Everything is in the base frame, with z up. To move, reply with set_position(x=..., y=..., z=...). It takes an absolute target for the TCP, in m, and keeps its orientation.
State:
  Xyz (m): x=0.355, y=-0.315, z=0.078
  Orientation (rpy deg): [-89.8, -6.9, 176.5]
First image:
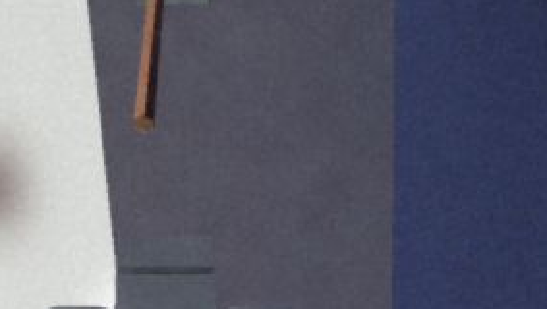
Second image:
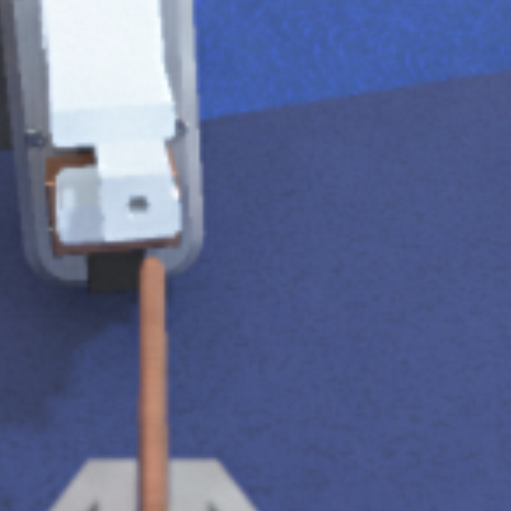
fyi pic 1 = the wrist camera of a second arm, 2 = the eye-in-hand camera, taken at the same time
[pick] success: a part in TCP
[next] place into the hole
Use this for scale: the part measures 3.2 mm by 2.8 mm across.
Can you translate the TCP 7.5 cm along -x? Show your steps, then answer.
Now at x=0.355, y=-0.315, z=0.078
Move by x=-0.075, y=0.000, z=0.000
x: 0.355 - 0.075 = 0.280
y: -0.315 + 0.000 = -0.315
z: 0.078 + 0.000 = 0.078
So: set_position(x=0.280, y=-0.315, z=0.078)
